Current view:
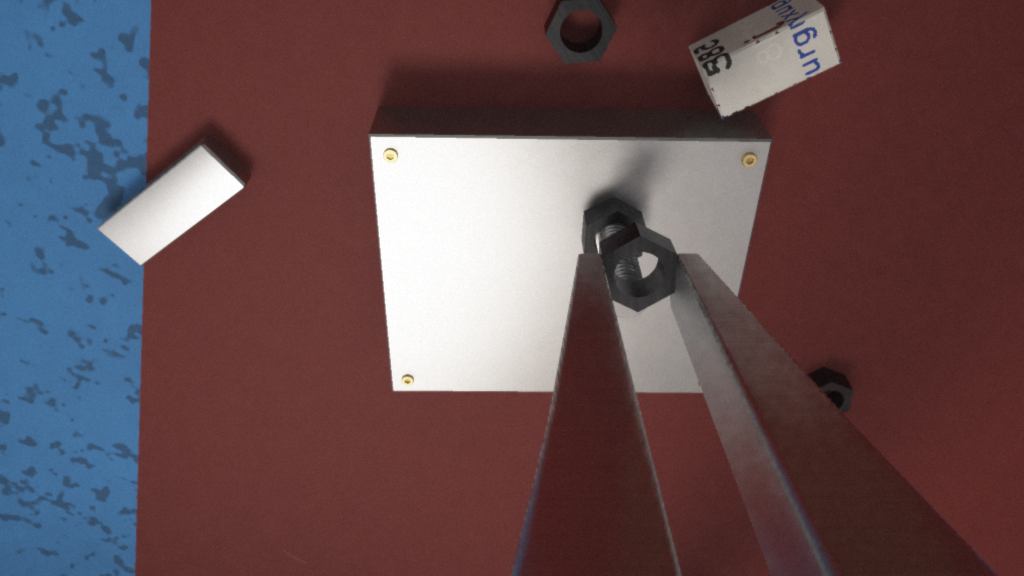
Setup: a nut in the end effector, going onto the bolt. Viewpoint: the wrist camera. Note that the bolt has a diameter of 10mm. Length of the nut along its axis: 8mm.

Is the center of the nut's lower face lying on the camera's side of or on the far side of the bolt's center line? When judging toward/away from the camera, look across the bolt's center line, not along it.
camera's side

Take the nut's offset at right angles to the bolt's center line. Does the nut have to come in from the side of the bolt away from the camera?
No

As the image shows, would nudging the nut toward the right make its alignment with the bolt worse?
Yes

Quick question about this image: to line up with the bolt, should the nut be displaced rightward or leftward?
It should be displaced leftward.

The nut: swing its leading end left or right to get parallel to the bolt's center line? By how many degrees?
1.7° right

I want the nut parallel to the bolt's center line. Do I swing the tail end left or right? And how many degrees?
1.7° left

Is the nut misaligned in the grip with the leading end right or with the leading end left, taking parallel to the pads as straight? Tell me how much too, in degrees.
0.0°

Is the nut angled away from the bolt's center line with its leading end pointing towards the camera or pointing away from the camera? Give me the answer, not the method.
away

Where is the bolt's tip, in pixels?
(628, 302)

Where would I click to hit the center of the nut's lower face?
(633, 258)

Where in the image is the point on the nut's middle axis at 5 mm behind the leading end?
(636, 268)

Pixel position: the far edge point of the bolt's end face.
(631, 318)

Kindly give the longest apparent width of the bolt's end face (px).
40

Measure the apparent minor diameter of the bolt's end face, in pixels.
32

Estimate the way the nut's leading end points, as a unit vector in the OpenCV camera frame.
[0.00, -0.45, 0.89]

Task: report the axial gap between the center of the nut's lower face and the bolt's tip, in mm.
2.7

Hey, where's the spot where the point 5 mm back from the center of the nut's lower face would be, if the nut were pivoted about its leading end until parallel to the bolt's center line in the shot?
(636, 270)

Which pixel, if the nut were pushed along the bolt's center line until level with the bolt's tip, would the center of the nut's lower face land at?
(632, 252)
